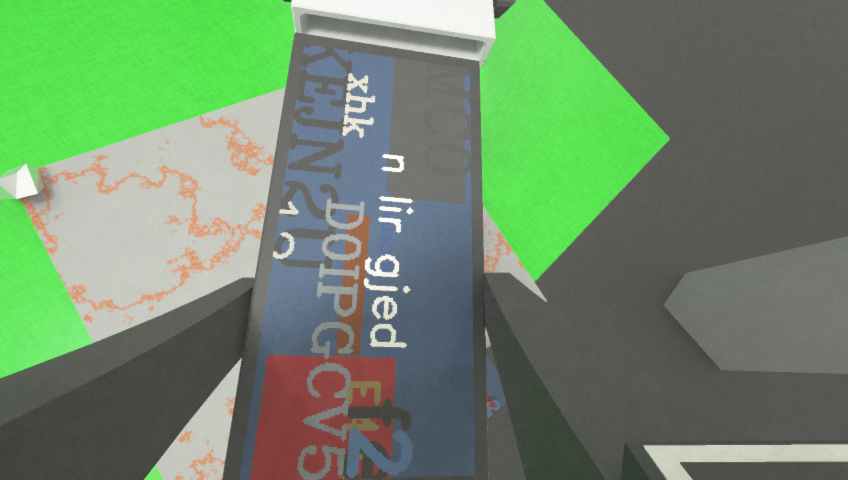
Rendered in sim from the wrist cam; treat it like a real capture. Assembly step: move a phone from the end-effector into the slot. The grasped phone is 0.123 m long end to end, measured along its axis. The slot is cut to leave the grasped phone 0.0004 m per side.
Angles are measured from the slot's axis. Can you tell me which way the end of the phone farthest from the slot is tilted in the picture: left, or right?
Left
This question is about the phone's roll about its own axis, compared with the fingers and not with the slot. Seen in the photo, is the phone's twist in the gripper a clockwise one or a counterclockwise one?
It's a clockwise twist.
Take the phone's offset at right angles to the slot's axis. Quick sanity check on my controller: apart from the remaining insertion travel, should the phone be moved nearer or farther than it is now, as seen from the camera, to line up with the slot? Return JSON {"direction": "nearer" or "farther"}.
{"direction": "farther"}
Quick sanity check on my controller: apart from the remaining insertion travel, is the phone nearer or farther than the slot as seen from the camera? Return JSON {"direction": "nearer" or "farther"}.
{"direction": "nearer"}
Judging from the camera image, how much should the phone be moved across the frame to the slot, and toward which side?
2.1 mm toward the right
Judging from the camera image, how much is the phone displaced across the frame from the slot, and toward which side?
2.1 mm toward the left
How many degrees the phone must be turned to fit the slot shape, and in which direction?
2° clockwise
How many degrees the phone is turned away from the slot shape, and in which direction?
2° counterclockwise
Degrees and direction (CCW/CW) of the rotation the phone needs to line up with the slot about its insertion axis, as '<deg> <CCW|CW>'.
2 CW
